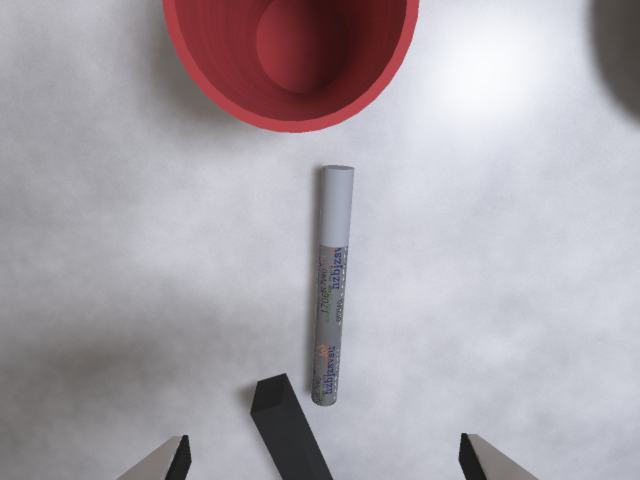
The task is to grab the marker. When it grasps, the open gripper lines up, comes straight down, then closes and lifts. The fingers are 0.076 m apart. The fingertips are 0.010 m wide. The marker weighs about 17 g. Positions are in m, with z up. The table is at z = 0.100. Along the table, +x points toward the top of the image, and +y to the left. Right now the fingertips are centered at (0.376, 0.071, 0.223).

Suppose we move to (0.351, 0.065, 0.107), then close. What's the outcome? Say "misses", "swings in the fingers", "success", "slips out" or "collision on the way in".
success

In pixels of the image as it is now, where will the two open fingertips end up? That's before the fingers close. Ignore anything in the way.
(266, 321) and (398, 319)
